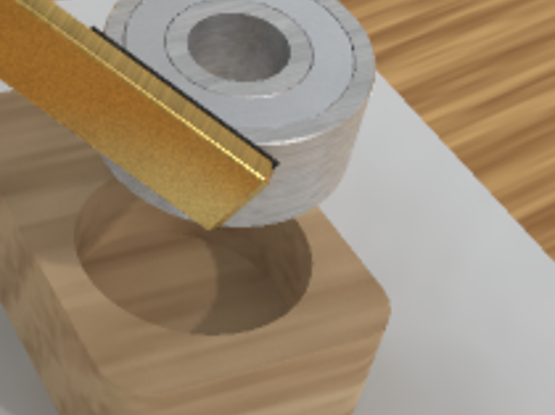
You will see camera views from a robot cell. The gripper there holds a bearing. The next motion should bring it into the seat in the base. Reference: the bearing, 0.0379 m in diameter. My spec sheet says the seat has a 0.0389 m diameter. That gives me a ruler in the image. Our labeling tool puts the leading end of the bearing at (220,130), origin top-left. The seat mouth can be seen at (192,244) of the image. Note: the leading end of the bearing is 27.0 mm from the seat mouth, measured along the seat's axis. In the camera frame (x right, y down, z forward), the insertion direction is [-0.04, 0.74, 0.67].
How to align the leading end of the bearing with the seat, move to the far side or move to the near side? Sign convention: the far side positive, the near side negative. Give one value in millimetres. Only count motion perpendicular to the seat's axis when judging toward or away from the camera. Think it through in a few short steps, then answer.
Leading end at (220,130), seat at (192,244)
Gap along the axis ≈ 27.0 mm
Pushed straight in, it lands at (192,256)
Its miss has a component of 11.8 px to the near side
Scale that way ≈ 4.29 px/mm
Offset = 11.8 / 4.29 = 2.8 mm
Final answer: 2.8

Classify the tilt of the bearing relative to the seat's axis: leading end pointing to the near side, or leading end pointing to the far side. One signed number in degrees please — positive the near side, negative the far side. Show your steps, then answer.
If it were straight, the bearing would be seen about 51° from end-on
It's seen about 46° from end-on
Its top leans 51 - 46 = 5° to the near side, so its leading end points to the far side
Final answer: -5

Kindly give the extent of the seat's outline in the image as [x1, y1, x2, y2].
[74, 165, 311, 334]

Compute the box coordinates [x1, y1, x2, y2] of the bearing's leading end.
[93, 44, 349, 226]

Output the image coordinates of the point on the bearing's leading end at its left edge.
(96,104)

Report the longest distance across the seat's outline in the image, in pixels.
241 px

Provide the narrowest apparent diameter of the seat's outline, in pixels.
165 px

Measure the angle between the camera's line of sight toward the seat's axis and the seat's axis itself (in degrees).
46 degrees
